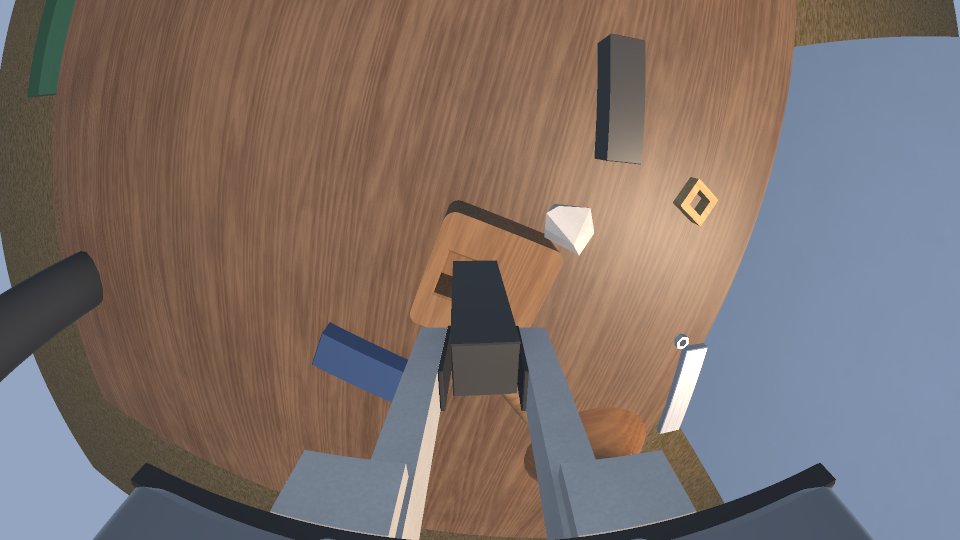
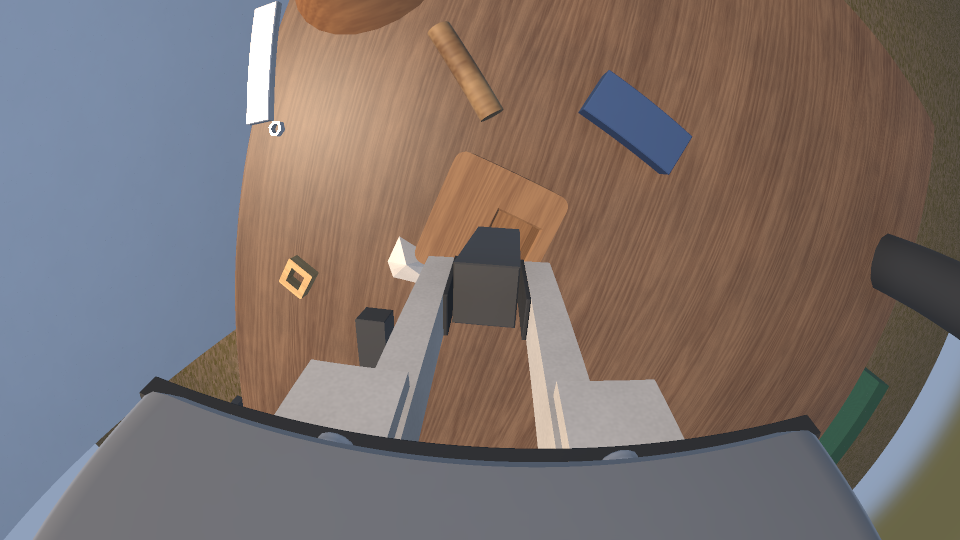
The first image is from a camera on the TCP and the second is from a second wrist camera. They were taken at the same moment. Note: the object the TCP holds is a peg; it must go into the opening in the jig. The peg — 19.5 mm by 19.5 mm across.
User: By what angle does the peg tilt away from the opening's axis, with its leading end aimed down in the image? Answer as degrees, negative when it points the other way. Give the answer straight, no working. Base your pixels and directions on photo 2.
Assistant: 1
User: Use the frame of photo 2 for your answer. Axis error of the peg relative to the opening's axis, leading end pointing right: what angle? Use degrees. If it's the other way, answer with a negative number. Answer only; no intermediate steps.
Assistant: 2
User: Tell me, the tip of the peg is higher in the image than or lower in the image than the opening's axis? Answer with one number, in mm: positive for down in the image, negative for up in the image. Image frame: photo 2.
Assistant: 2.4
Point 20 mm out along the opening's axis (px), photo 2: (510, 250)
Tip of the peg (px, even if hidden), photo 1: (474, 280)
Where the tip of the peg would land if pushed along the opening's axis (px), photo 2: (498, 244)
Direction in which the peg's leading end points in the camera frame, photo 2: [0.10, -0.28, 0.95]
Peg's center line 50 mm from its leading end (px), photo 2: (489, 279)
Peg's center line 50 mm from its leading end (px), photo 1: (481, 340)
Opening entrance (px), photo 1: (463, 280)
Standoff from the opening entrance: 5.8 mm
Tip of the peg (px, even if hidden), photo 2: (497, 247)
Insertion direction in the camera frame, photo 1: [-0.03, -0.36, 0.93]
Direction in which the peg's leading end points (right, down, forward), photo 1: [-0.07, -0.38, 0.92]
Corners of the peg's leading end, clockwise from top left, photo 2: (479, 227), (518, 230), (515, 267), (477, 264)
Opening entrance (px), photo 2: (509, 240)
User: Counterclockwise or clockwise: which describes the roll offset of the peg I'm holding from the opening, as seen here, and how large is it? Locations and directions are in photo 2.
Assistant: Counterclockwise, 22°.
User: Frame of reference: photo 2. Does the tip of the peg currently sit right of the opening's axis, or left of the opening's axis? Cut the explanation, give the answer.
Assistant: Left
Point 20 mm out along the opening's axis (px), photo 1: (461, 299)
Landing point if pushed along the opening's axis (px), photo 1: (474, 275)
